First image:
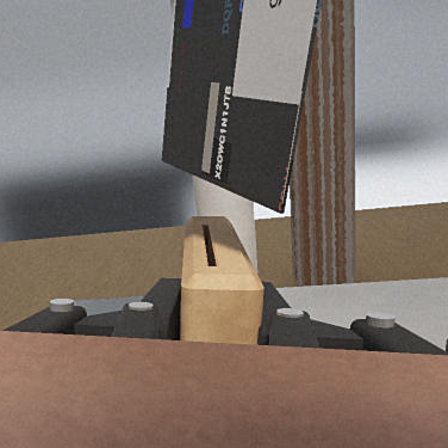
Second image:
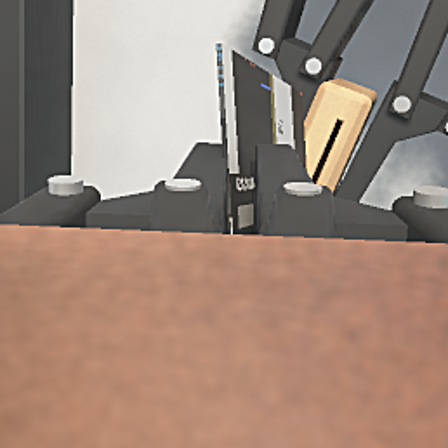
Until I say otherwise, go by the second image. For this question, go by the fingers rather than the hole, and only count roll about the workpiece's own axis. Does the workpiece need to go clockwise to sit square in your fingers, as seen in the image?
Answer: Yes
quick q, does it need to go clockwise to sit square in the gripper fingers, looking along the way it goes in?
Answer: yes
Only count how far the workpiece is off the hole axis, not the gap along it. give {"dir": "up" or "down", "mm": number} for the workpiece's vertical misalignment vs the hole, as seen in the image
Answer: {"dir": "up", "mm": 7}
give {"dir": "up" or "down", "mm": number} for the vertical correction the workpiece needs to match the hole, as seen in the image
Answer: {"dir": "down", "mm": 7}
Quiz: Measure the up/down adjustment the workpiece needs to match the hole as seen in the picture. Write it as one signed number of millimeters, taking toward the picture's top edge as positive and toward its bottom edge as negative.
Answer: -7 mm
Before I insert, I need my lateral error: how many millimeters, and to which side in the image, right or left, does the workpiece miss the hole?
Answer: 3 mm, right
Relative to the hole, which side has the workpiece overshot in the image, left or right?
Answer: Right
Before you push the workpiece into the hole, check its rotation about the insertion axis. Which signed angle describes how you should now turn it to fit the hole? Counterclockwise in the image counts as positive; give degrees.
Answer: -27°
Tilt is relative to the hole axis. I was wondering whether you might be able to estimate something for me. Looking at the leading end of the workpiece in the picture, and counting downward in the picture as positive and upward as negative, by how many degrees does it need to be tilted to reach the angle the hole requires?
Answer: -8°
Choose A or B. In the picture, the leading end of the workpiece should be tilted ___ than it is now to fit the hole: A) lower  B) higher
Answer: B
